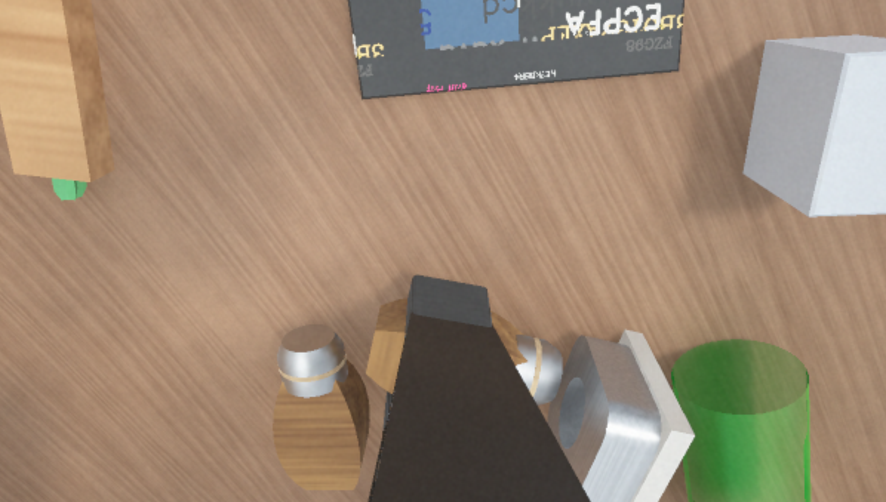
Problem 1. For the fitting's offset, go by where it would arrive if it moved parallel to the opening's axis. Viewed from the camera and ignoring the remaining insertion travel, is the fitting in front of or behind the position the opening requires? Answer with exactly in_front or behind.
behind
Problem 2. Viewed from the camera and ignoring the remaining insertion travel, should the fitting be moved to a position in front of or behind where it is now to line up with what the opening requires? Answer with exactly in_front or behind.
in_front
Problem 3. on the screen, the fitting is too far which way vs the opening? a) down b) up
b
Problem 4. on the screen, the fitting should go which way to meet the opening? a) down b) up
a
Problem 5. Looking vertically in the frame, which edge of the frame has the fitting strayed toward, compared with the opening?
The top edge
